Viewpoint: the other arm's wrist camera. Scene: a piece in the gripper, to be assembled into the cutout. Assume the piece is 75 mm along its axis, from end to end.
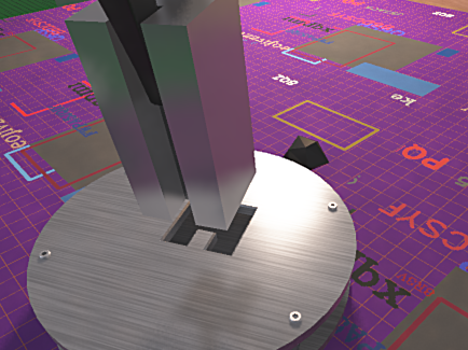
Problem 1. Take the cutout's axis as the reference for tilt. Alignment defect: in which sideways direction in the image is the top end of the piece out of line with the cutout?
Left

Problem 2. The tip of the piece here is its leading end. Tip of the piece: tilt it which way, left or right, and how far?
3° to the left

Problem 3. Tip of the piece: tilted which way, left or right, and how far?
3° to the right

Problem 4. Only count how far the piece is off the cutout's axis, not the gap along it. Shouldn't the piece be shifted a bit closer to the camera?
No

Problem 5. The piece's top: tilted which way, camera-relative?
Toward the camera.

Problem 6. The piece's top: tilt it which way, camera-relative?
Away from the camera.

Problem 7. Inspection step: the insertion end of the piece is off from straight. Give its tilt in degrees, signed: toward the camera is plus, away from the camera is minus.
-3°
